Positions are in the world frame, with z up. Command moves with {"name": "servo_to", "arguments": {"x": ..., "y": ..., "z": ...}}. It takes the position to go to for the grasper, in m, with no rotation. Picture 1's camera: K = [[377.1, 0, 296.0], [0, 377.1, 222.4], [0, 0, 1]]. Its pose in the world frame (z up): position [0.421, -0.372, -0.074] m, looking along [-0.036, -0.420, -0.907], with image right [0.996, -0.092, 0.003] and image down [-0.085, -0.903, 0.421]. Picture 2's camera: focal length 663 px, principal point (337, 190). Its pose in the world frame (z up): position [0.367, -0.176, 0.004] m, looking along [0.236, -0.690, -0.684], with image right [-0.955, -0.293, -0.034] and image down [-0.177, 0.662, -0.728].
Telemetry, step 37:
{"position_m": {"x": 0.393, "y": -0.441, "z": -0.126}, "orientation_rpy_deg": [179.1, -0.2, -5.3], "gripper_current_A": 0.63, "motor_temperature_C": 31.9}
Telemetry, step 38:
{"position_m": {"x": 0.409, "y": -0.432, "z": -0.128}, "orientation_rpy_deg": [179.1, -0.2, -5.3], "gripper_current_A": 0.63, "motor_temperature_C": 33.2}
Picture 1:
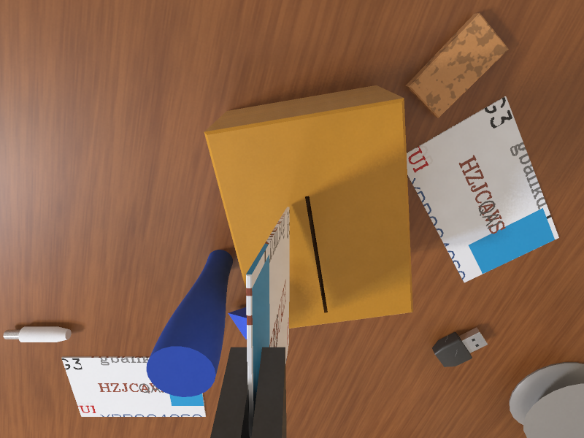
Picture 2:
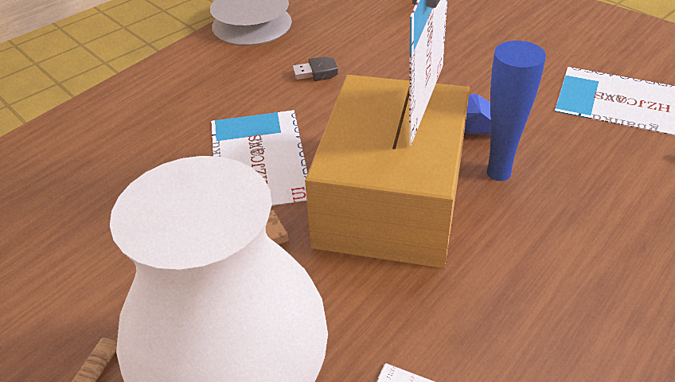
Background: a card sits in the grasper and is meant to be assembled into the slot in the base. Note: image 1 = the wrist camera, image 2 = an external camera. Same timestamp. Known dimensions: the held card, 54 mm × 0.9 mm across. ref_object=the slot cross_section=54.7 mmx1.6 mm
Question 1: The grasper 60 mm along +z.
{"name": "servo_to", "arguments": {"x": 0.409, "y": -0.432, "z": -0.068}}
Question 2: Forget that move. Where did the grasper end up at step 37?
{"x": 0.393, "y": -0.441, "z": -0.126}
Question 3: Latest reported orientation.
[179.1, -0.2, -5.3]
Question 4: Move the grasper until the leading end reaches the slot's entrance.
{"name": "servo_to", "arguments": {"x": 0.421, "y": -0.430, "z": -0.136}}
